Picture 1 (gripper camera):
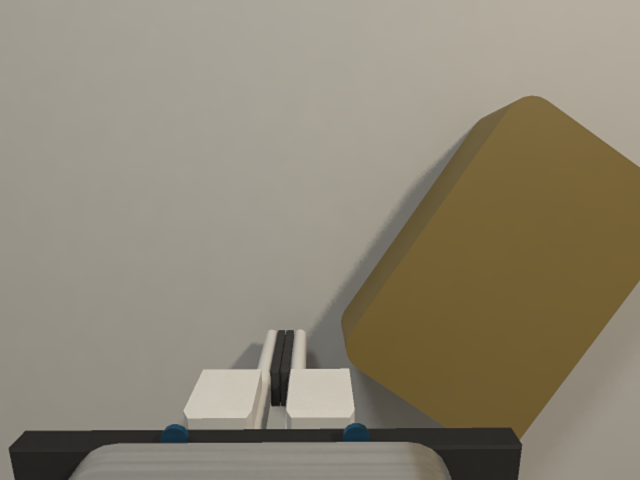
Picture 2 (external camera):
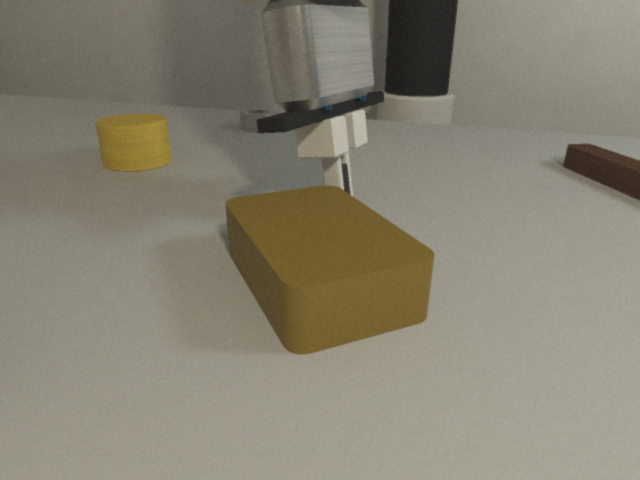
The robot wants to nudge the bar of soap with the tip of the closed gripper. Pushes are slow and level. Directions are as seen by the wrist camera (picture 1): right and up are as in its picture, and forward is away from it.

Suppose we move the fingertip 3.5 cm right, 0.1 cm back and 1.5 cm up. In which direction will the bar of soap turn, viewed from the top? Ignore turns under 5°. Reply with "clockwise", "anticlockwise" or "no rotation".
no rotation
